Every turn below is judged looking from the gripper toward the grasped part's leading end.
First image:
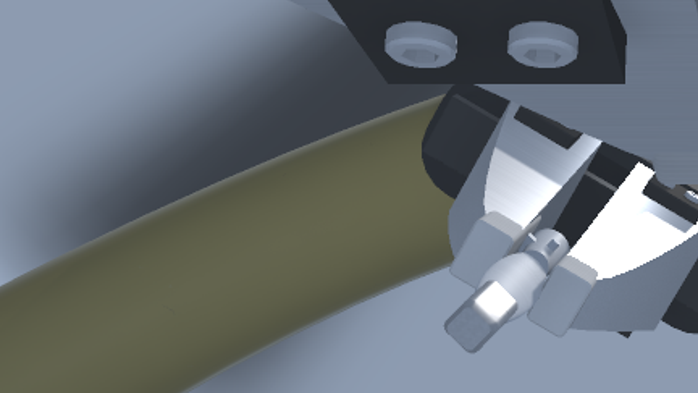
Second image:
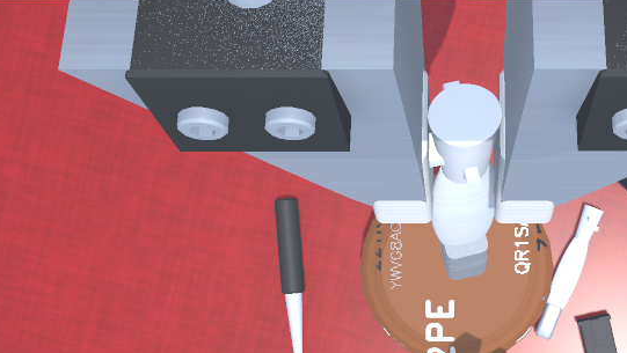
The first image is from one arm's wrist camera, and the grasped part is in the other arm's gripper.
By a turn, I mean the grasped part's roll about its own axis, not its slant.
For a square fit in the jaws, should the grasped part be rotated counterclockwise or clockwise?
clockwise
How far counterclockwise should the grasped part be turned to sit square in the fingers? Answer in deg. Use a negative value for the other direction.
-14
